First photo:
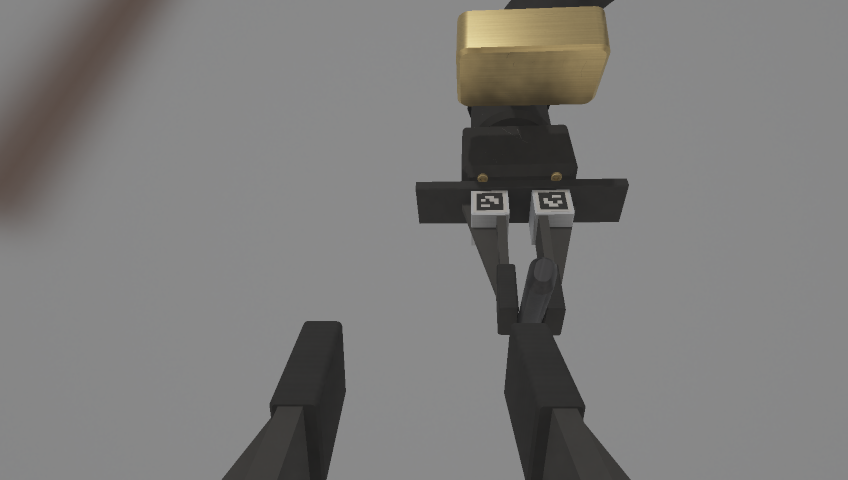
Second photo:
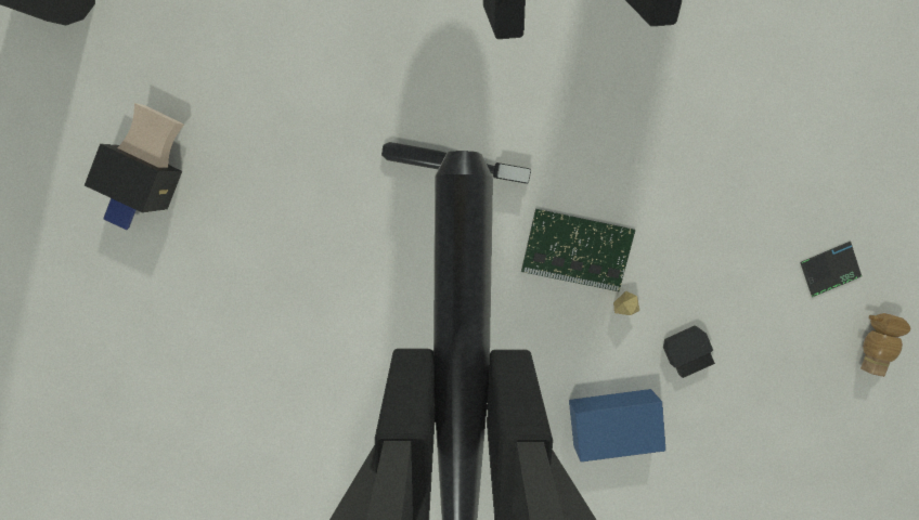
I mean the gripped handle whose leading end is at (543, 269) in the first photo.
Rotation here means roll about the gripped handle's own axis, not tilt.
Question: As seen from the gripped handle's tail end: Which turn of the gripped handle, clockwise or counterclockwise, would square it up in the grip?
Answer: Clockwise
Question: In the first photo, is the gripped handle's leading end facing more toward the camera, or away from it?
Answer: Toward
